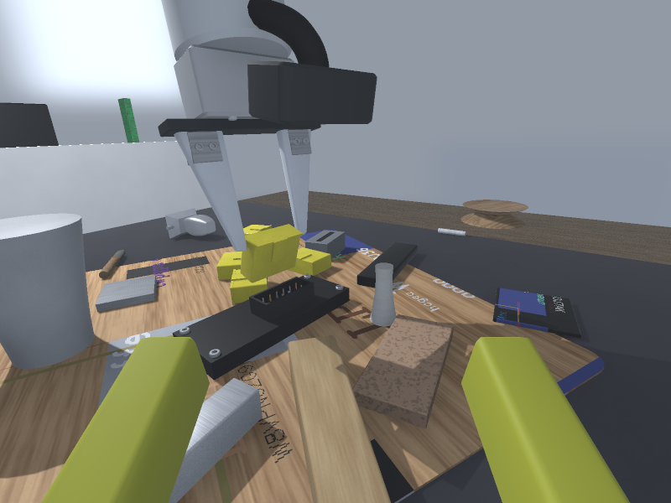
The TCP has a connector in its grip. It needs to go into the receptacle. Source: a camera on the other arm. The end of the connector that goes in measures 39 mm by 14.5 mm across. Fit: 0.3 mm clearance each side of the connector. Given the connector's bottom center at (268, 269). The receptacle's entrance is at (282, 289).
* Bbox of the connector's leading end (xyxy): [239, 257, 295, 283]
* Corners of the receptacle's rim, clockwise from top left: (252, 296), (296, 277), (310, 282), (266, 303)
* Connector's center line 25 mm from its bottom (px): (272, 239)
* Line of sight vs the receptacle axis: 64.7°
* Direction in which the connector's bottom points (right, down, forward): [-0.20, 0.84, 0.50]
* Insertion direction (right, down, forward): [0.03, 0.94, 0.33]
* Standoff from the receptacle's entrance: 12.4 mm
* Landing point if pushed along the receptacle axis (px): (270, 285)
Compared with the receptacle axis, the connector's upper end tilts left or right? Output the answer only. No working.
Right
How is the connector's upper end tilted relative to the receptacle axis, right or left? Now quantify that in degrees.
Right, 10.9°
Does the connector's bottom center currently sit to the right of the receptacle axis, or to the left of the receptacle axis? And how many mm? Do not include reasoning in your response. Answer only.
Left, 8.2 mm
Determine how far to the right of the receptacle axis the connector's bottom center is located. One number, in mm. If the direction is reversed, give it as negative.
-8.2
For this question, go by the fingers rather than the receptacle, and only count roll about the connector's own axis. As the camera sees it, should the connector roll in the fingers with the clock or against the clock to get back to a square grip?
with the clock
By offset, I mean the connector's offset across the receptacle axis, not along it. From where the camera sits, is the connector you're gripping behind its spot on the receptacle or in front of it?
Behind
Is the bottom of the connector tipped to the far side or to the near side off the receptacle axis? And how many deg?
Far side, 13.9°
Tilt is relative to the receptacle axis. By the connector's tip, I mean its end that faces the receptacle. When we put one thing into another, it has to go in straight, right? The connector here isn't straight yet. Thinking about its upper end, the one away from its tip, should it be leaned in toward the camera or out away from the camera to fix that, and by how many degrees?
Out away from the camera, 13.9 degrees.
